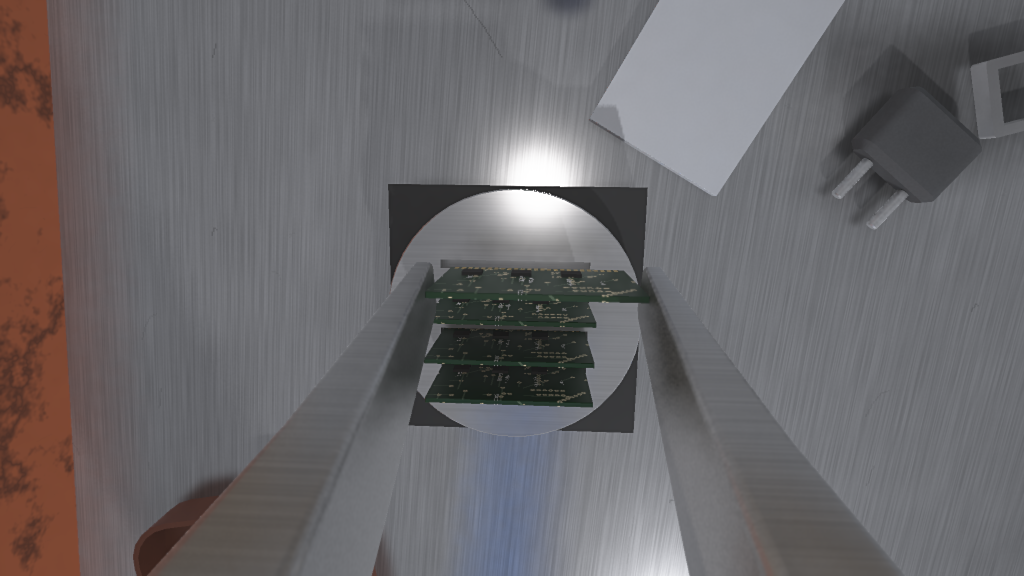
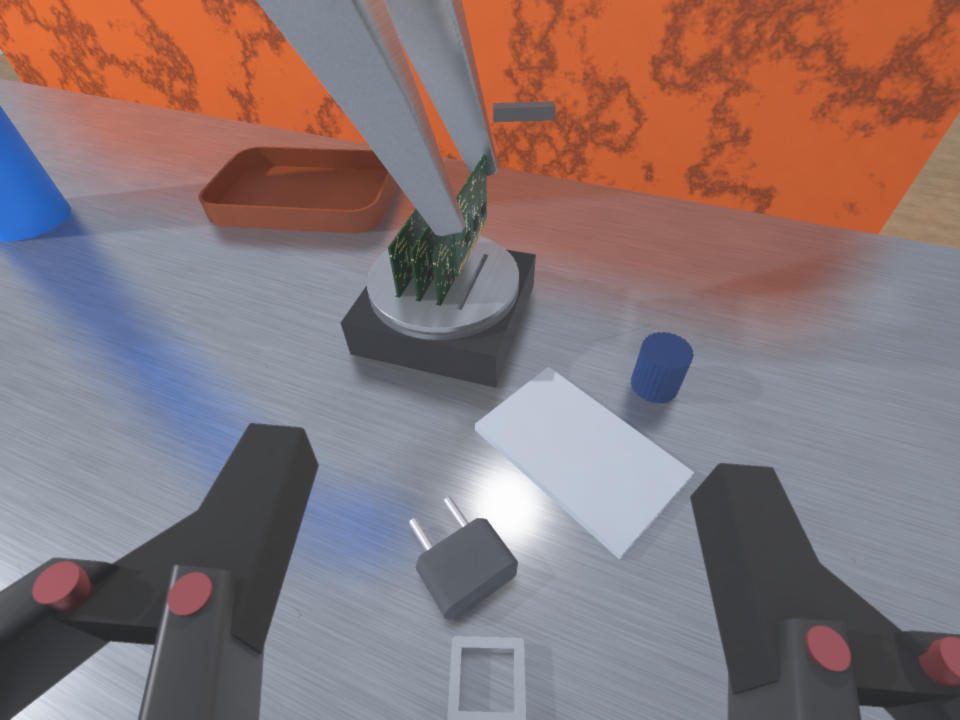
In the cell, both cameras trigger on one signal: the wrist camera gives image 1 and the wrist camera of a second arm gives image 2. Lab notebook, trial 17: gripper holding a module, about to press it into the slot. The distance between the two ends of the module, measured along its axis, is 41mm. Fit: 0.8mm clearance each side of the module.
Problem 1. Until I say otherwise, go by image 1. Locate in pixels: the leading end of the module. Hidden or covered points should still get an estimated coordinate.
(537,271)

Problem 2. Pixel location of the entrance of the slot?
(514,265)

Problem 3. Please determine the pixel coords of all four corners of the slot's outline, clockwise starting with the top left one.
(440,259), (590,262), (590,271), (440,267)

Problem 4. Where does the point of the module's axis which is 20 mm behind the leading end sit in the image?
(536,282)

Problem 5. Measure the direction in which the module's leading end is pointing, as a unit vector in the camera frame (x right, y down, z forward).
[0.05, -0.18, 0.98]

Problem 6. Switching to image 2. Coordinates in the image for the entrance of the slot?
(473,280)

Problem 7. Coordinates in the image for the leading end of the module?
(471,247)

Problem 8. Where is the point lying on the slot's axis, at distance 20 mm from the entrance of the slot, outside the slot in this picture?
(472,253)

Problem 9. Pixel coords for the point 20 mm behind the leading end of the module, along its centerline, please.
(470,216)

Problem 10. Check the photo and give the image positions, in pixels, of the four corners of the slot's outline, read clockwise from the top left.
(484,253), (488,254), (461,310), (456,309)

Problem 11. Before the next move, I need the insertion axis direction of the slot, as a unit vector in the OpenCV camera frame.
[0.02, 0.66, 0.75]

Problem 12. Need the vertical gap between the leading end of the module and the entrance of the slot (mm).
30.1

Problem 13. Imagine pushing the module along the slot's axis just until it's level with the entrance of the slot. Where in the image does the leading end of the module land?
(473,289)

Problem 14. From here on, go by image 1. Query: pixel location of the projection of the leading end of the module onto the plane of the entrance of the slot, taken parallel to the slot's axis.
(537,258)

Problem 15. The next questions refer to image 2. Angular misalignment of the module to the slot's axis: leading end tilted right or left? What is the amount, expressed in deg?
0.0°

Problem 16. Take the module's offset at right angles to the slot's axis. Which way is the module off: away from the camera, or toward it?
toward

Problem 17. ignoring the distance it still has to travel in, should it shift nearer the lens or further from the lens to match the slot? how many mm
further from the lens, 8.5 mm

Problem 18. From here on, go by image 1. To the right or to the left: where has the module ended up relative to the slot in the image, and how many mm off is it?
To the right, 8.1 mm
